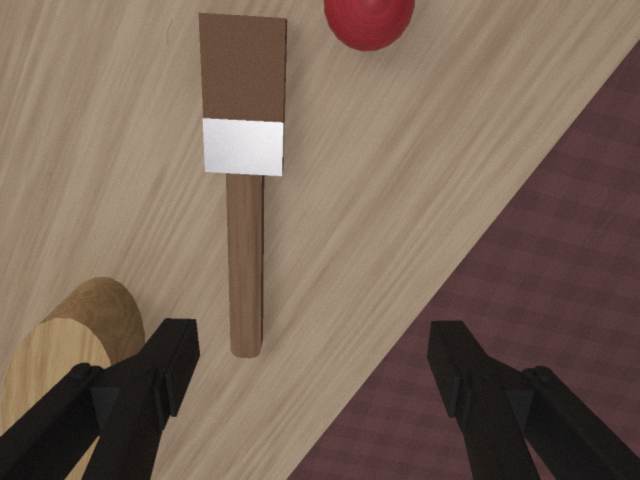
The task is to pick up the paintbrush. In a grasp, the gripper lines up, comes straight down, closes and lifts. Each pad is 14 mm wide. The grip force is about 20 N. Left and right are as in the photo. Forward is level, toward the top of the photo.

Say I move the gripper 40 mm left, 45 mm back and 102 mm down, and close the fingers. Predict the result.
It's held firmly, and lifts cleanly.

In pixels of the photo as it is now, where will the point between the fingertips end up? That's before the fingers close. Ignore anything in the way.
[245, 298]

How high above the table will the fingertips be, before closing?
9 mm
